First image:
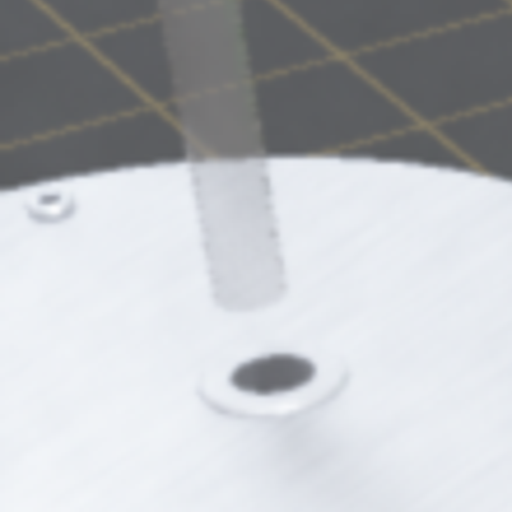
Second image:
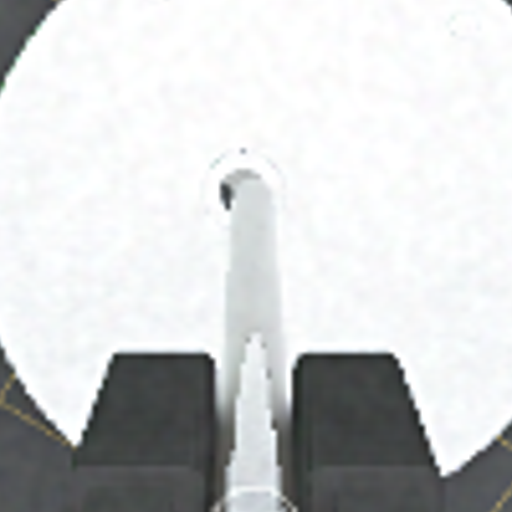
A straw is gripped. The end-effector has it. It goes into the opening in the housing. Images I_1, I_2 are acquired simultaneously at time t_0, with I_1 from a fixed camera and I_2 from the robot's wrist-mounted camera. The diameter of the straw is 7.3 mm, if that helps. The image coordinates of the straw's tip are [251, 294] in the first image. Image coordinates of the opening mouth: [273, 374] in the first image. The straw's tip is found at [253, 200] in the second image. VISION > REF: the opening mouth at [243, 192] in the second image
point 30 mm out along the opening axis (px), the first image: [232, 97]
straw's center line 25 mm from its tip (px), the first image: [208, 59]
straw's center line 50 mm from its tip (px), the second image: [253, 261]
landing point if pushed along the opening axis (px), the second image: [253, 192]
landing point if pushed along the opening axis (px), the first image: [263, 382]
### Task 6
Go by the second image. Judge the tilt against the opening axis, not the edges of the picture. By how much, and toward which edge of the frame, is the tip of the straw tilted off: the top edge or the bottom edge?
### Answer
2.0° toward the top edge
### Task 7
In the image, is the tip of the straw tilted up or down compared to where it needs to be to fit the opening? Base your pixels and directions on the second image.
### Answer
up
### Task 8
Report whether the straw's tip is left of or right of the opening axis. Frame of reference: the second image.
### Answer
right
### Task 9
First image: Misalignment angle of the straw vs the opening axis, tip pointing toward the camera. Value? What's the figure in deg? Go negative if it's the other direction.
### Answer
1.1
